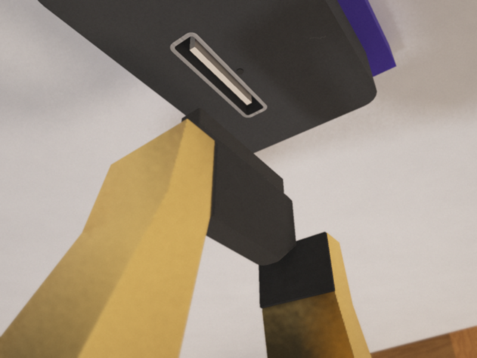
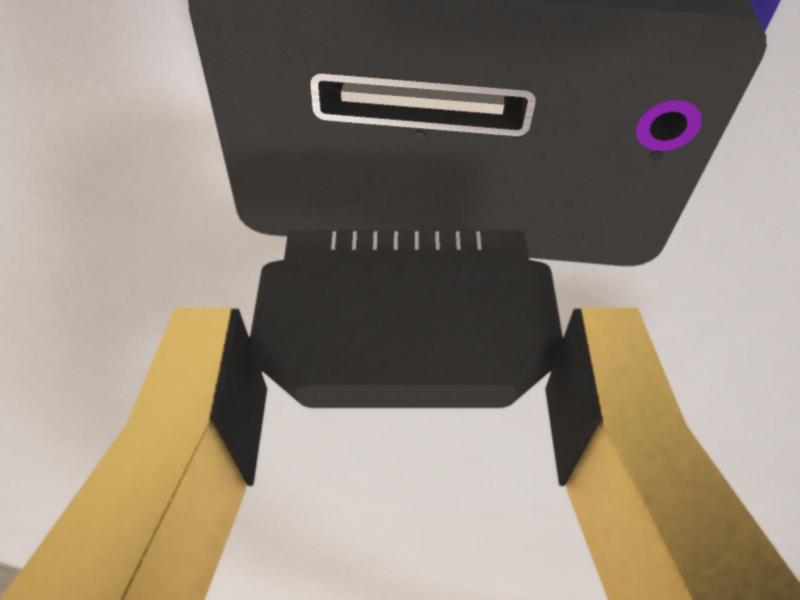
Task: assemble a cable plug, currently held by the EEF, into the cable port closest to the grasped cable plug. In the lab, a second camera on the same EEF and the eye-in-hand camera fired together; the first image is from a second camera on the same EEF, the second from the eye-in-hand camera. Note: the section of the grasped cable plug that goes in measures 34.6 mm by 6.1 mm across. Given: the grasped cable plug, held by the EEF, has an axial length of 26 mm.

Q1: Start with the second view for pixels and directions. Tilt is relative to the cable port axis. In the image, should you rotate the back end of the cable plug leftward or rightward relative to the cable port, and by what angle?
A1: Leftward, 5°

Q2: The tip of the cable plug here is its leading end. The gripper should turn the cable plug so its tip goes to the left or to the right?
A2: So the tip goes to the right.

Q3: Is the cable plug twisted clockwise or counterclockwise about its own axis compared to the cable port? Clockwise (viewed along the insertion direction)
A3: counterclockwise

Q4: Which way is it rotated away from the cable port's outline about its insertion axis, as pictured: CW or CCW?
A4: CCW

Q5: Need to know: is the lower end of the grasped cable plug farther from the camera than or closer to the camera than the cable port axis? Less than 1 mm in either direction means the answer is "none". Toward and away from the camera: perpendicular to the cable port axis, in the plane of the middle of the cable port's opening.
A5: farther

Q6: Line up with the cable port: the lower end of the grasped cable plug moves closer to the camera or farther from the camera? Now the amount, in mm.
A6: closer, 4.3 mm

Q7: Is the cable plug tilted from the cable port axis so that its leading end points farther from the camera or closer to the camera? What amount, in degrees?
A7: closer, 1°

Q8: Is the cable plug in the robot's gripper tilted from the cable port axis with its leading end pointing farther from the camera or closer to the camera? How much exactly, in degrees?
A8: closer, 1°

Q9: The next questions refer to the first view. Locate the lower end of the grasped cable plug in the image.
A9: [237, 151]

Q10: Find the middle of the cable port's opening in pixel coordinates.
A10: [223, 80]

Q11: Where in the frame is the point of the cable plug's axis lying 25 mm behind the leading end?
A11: [236, 239]

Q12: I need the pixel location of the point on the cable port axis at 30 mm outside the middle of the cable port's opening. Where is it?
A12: [223, 164]

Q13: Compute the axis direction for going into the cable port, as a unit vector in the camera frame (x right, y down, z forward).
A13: [-0.03, -0.85, 0.52]

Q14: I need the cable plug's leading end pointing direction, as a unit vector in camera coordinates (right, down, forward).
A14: [0.00, -0.80, 0.59]

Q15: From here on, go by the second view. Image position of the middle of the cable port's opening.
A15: [421, 105]

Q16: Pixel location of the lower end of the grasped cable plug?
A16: [406, 242]

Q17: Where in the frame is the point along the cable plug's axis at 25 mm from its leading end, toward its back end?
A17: [406, 392]

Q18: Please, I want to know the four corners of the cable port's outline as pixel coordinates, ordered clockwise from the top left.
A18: [317, 79], [529, 97], [521, 130], [320, 113]

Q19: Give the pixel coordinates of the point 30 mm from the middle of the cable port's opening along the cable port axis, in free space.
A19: [406, 233]

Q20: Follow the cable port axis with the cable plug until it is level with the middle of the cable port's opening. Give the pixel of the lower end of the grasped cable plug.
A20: [419, 126]

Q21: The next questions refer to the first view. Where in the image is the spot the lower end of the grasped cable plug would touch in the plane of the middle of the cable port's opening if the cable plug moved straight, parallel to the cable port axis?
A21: [235, 73]

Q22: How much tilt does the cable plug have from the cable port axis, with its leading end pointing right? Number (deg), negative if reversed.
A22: +2

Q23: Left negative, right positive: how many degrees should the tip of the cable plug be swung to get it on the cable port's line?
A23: -2°

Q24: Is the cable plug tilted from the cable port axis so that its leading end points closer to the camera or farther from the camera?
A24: farther

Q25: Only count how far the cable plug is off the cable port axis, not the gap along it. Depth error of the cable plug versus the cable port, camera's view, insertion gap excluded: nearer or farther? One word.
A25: nearer

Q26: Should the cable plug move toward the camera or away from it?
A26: away
